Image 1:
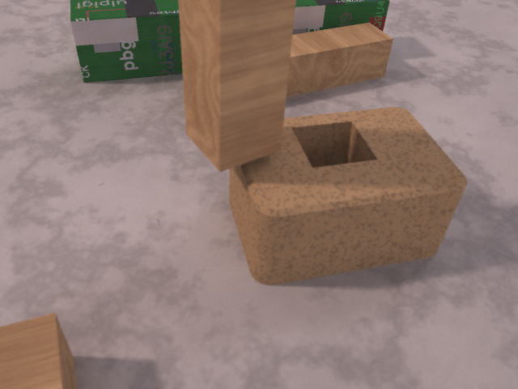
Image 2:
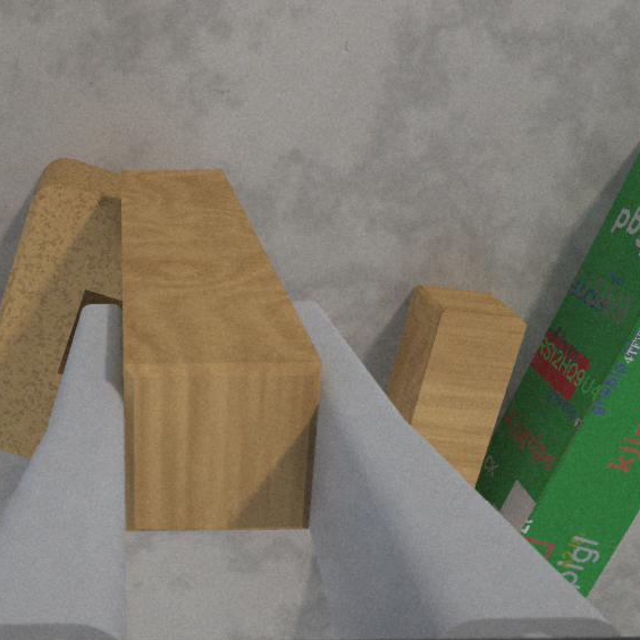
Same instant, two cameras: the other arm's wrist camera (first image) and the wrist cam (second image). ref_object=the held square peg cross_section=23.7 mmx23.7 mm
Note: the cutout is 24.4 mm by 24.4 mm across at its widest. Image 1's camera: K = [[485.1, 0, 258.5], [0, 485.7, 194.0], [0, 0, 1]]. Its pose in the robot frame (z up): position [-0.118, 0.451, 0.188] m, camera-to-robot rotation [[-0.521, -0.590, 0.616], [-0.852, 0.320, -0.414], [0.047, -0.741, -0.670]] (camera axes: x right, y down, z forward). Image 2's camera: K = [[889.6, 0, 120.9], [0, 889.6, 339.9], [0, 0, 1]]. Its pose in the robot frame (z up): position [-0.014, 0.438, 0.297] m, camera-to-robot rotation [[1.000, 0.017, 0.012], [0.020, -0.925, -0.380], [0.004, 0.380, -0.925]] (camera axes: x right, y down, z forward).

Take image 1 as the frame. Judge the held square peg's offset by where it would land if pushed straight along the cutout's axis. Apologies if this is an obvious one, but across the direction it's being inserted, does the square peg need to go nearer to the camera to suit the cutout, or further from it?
further
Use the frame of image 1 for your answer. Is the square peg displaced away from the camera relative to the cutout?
No
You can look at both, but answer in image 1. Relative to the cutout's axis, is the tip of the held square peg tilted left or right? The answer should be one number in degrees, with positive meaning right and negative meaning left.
0
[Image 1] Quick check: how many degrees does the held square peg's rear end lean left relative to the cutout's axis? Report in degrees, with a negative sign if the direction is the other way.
0
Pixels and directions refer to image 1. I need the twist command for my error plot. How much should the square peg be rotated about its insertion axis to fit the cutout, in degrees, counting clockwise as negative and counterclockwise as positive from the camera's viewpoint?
-19°
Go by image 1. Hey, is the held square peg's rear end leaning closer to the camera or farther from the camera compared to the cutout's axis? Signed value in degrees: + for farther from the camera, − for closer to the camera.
0
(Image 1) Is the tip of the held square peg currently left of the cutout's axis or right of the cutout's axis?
Left
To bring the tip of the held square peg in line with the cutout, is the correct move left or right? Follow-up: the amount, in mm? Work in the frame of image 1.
Right, 35 mm
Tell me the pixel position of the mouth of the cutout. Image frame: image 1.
(333, 143)
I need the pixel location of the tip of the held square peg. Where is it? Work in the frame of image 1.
(232, 145)
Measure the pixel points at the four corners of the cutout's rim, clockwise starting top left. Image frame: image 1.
(291, 127), (351, 121), (377, 159), (312, 167)
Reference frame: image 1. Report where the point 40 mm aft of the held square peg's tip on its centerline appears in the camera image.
(235, 33)
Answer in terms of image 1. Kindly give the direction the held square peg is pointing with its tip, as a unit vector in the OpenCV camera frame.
[-0.05, 0.74, 0.67]
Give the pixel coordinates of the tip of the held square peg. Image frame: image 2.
(171, 217)
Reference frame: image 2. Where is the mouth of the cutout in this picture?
(116, 345)
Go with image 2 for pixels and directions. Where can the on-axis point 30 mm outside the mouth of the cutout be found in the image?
(115, 396)
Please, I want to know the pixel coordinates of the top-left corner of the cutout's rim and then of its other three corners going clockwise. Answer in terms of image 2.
(85, 289), (176, 317), (145, 399), (57, 373)
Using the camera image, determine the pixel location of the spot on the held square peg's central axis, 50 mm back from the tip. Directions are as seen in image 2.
(185, 286)
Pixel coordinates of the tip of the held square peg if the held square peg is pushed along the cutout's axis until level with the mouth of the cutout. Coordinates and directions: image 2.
(170, 214)
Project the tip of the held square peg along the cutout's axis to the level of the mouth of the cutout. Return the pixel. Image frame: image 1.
(232, 151)
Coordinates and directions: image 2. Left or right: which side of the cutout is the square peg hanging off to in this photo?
right
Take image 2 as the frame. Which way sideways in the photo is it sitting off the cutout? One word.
right
